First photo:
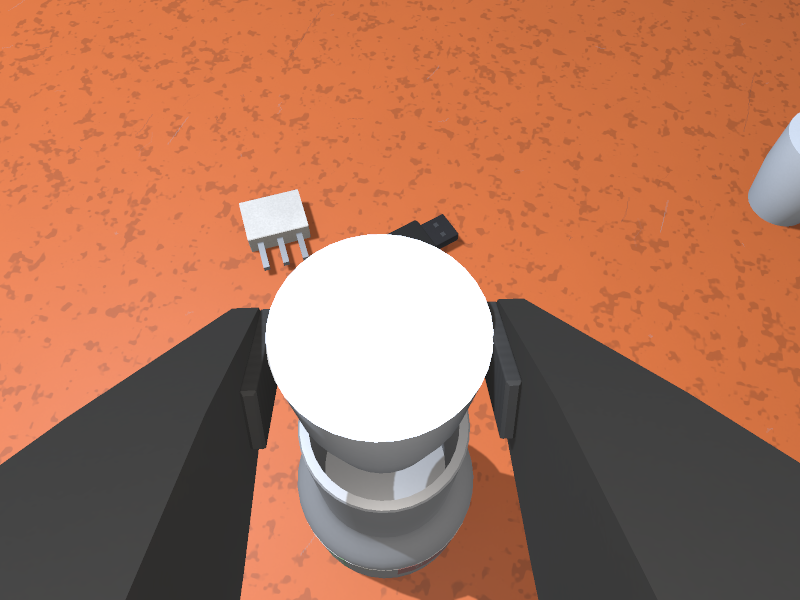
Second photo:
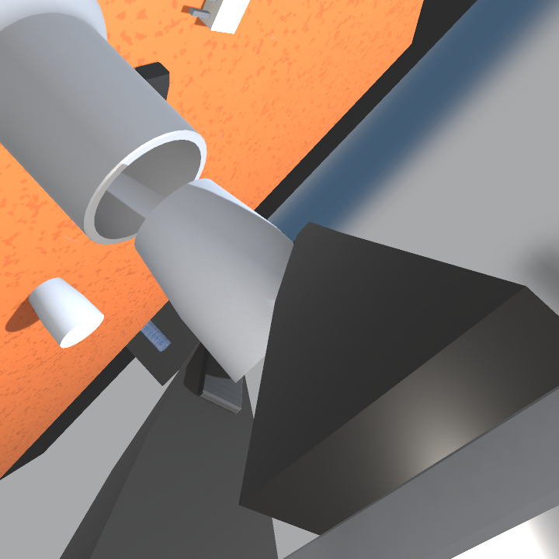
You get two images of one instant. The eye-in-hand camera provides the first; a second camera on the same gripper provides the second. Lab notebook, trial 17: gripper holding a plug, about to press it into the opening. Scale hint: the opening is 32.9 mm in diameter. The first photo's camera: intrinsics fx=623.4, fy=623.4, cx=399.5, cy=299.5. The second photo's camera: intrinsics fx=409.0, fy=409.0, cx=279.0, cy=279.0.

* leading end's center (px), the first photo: (382, 410)
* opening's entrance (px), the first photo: (384, 422)
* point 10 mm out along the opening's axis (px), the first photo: (383, 408)
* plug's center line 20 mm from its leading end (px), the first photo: (381, 375)
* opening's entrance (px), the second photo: (151, 192)
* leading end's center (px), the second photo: (176, 217)
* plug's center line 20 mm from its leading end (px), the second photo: (231, 274)
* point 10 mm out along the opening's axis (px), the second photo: (178, 220)
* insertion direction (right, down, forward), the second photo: [-0.70, -0.71, 0.09]
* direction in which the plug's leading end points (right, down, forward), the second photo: [-0.70, -0.71, 0.09]
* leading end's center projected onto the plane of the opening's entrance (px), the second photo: (151, 191)
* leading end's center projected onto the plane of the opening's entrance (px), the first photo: (383, 423)
